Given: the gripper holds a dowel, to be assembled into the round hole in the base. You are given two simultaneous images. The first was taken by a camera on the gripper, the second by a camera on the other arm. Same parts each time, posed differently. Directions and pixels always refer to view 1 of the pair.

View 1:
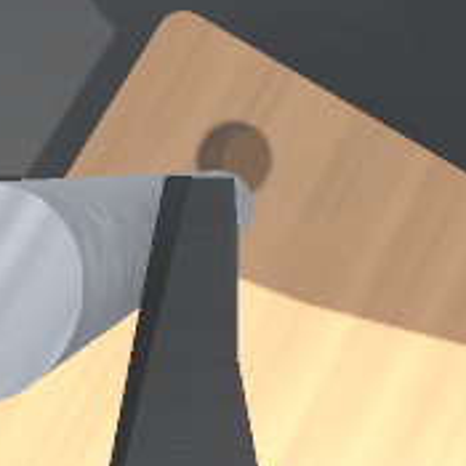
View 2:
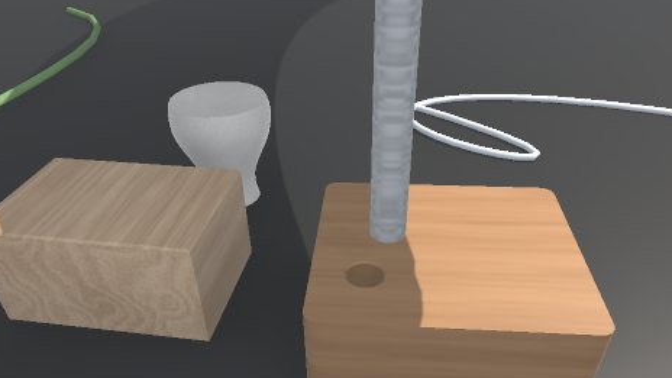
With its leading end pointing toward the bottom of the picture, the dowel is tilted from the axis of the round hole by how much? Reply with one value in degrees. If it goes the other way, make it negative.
0.0
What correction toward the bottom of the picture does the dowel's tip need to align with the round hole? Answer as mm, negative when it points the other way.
-5.1
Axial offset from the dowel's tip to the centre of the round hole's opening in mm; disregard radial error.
10.1 mm

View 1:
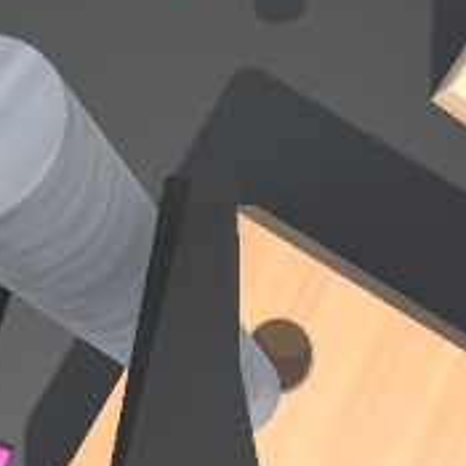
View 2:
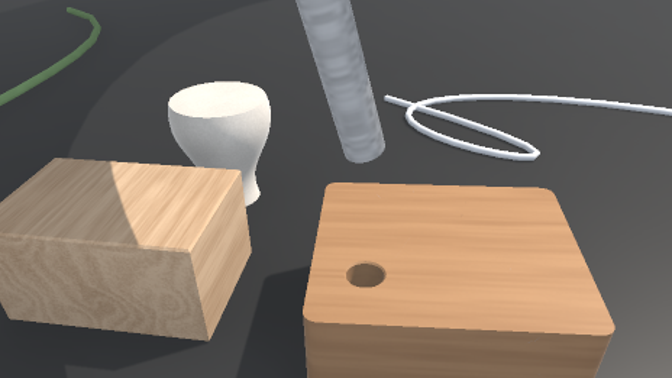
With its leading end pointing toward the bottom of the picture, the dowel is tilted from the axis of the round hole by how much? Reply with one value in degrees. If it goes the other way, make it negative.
17.5
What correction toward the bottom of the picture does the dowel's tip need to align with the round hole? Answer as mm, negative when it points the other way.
1.7
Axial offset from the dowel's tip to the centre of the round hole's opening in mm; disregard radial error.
31.9 mm

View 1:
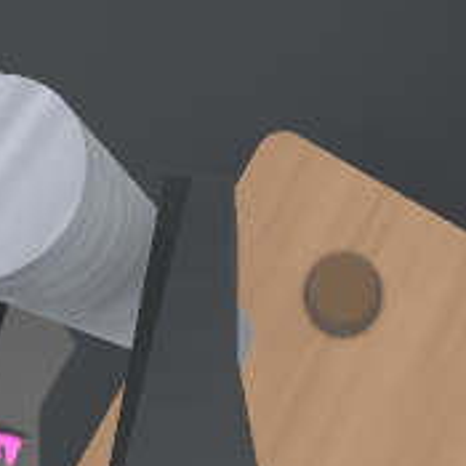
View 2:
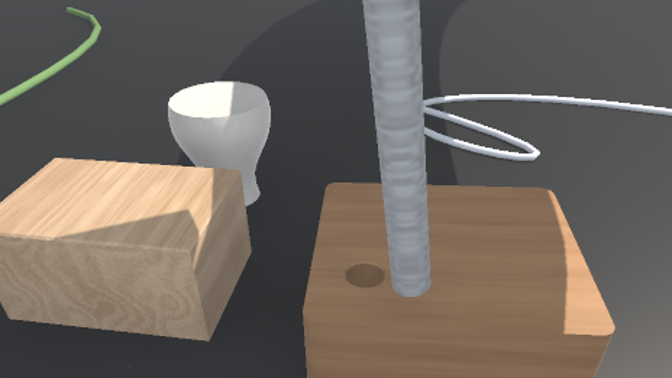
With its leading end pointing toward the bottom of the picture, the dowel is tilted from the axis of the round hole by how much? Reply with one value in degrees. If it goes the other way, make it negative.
8.2
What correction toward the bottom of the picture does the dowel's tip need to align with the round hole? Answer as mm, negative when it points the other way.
-3.7
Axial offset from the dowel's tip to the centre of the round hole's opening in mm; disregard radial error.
5.9 mm
